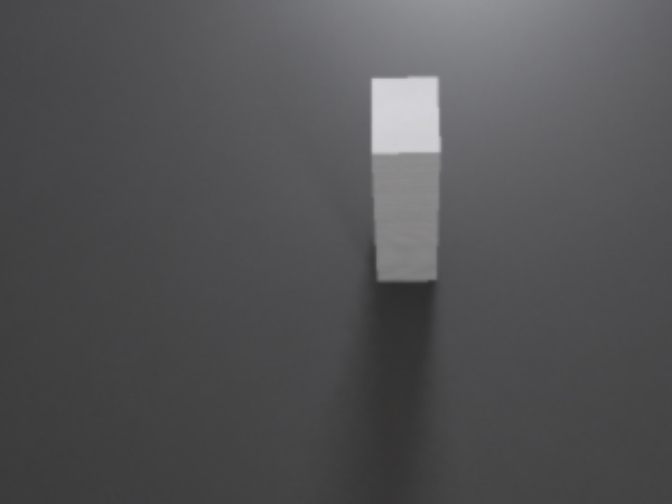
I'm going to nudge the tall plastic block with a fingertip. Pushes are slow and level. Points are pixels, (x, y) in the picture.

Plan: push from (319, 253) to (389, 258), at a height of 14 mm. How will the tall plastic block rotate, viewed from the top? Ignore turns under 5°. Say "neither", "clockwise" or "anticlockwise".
anticlockwise
